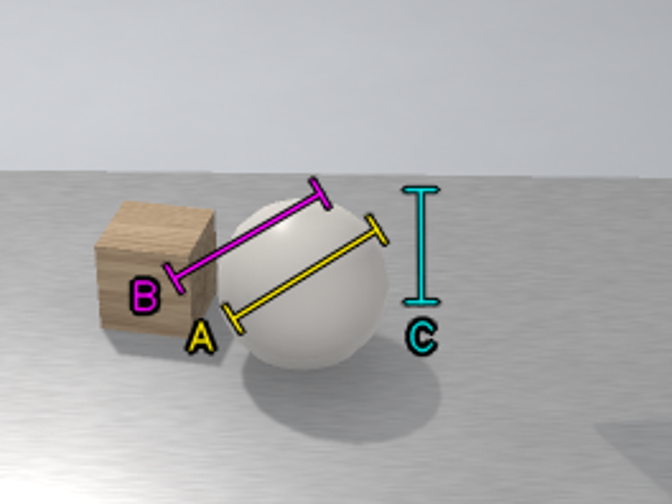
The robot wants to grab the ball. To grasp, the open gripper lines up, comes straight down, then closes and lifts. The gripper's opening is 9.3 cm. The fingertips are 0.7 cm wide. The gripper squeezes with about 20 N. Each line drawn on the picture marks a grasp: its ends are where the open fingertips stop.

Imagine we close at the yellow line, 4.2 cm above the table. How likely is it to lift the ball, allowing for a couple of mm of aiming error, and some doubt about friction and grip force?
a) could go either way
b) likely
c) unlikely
b
